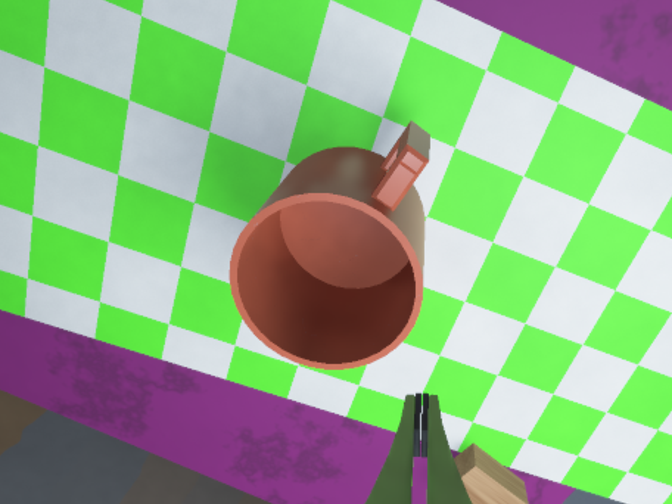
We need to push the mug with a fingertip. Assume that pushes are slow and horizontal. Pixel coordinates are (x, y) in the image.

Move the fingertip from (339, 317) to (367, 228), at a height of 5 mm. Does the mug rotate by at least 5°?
Yes

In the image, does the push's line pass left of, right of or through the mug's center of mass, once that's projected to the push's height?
Right of it

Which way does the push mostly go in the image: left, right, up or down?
up
